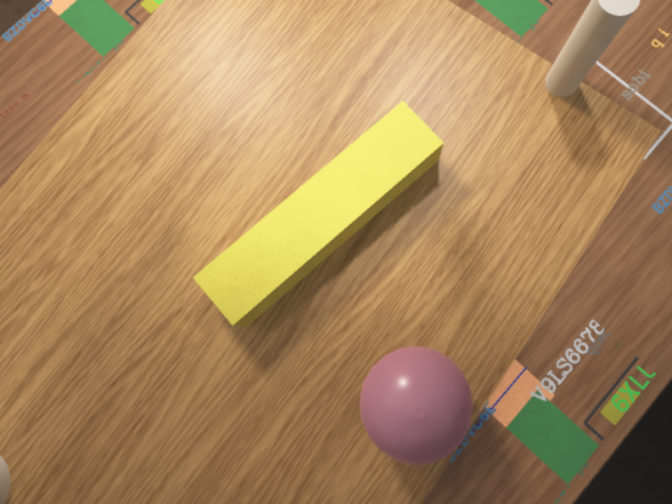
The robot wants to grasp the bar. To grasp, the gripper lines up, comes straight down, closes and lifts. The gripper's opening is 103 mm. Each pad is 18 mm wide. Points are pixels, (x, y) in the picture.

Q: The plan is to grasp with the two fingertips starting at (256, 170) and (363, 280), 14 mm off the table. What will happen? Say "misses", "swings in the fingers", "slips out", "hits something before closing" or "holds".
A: holds
